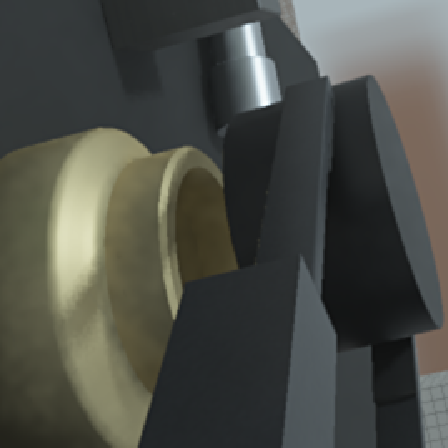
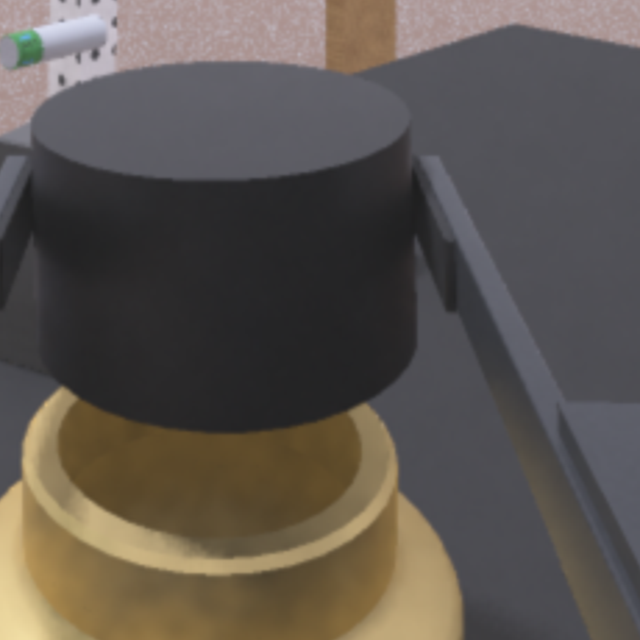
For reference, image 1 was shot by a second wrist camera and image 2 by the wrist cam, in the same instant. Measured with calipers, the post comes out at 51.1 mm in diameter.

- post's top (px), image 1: [216, 263]
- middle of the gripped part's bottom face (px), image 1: [272, 232]
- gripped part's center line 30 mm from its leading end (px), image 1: [402, 197]
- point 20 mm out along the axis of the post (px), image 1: [307, 242]
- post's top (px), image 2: [208, 435]
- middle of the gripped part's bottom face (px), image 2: [225, 324]
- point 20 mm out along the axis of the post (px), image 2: [209, 289]
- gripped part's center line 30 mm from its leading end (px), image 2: [219, 117]
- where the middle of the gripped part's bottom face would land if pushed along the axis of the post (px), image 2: [225, 398]
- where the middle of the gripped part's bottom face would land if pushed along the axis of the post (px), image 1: [226, 243]

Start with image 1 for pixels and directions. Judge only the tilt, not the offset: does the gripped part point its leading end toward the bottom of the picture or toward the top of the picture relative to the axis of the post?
down

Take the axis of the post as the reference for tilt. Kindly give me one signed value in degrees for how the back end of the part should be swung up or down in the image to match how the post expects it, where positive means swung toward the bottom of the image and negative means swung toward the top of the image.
+2°

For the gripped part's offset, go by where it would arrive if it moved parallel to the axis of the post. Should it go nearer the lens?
Yes

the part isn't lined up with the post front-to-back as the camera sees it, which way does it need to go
forward, toward the camera

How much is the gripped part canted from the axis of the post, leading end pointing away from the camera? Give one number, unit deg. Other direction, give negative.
1

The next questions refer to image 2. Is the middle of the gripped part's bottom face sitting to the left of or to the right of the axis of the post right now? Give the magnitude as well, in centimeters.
right, 0.2 cm
